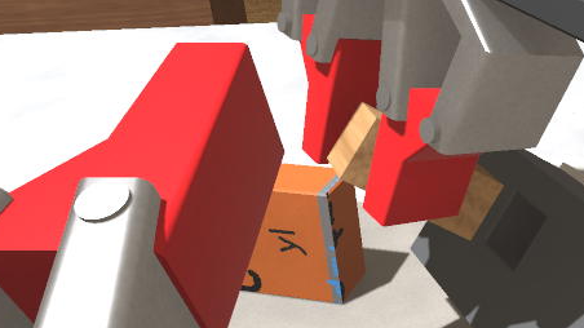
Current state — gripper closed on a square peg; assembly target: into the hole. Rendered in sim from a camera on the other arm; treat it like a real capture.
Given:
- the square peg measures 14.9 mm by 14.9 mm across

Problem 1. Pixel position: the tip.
(475, 201)
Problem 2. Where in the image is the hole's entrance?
(513, 229)
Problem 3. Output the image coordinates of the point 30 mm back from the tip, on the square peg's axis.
(368, 147)
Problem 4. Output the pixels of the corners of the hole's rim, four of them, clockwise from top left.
(515, 191), (545, 217), (512, 270), (484, 241)
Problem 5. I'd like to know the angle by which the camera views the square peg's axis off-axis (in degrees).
61°
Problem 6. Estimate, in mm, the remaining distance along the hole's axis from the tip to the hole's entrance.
14.7 mm
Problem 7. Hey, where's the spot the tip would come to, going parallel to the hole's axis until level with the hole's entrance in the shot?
(519, 222)
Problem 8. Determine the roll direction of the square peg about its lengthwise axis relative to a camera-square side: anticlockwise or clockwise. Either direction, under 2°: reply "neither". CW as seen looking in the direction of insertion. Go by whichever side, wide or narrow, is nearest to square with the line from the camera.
clockwise
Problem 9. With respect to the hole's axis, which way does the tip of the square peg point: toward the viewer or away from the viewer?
toward
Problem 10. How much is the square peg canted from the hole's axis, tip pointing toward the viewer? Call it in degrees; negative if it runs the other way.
7
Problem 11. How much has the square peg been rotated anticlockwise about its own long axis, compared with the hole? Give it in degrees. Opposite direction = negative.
1
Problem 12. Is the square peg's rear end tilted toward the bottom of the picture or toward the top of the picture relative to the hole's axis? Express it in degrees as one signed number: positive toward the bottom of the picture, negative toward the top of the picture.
-2
